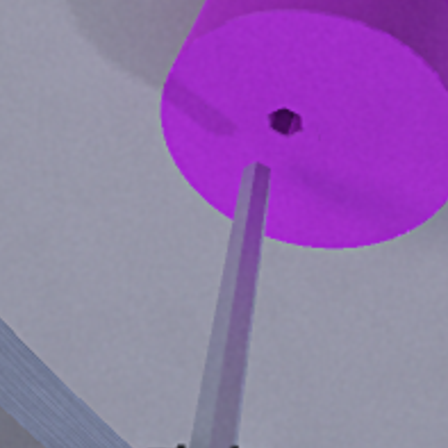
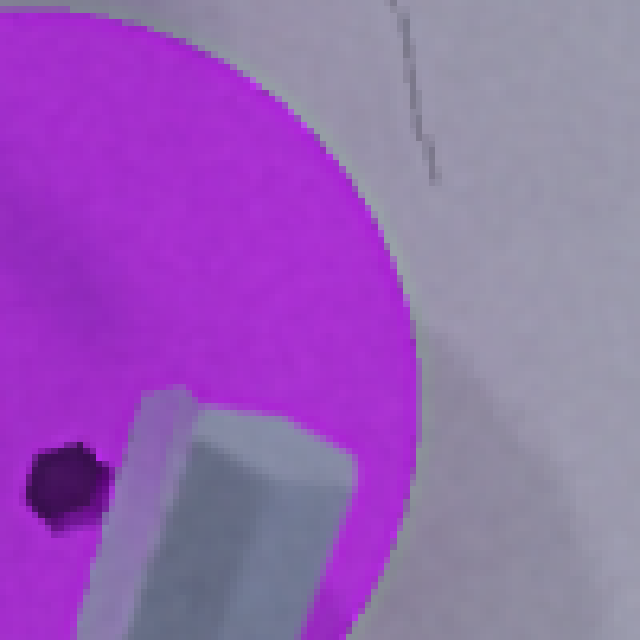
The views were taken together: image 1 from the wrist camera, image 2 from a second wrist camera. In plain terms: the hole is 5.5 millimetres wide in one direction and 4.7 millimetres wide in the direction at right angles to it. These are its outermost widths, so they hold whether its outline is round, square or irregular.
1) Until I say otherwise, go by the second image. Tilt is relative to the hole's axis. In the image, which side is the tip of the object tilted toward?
Right

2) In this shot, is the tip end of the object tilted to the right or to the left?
It's tilted to the right.

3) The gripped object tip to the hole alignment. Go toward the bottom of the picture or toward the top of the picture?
Down

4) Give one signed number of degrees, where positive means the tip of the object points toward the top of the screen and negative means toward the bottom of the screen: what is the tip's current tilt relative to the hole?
12

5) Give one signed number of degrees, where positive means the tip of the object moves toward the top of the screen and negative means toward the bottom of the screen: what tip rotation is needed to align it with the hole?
-12
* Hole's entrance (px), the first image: (285, 123)
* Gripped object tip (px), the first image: (257, 174)
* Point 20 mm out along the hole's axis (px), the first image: (255, 216)
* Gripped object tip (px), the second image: (170, 422)
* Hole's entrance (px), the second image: (69, 487)
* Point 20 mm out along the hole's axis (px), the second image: (120, 539)
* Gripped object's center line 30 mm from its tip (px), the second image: (121, 631)
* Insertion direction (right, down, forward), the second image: [-0.25, -0.09, 0.96]
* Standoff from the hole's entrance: 5.6 mm
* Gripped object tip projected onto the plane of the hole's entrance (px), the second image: (154, 411)
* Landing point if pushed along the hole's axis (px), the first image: (265, 150)

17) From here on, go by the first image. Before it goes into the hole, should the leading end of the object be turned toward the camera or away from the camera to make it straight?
toward

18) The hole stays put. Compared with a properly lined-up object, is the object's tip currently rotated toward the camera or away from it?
The tip is rotated 18° away from the camera.
